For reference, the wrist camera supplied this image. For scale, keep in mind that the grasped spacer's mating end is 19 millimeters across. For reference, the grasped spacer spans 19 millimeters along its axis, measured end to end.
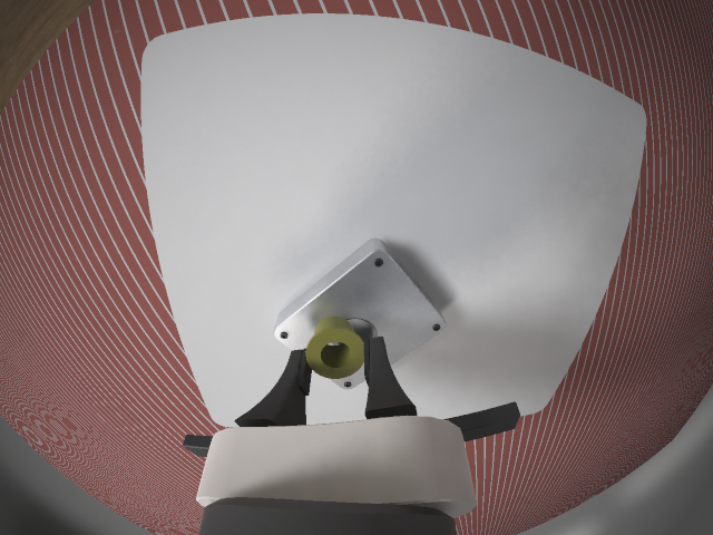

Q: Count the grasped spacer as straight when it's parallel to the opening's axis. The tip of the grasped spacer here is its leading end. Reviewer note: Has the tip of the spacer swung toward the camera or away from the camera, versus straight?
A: The tip has swung 9° away from the camera.
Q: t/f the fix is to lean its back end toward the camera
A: false
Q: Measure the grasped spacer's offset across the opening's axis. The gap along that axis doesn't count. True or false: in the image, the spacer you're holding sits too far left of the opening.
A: True
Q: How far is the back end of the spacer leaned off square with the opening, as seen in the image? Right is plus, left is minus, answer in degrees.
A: 4°
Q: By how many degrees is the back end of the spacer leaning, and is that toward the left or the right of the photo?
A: 4°, toward the right.
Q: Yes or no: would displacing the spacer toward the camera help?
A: No
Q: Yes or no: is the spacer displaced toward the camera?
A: Yes
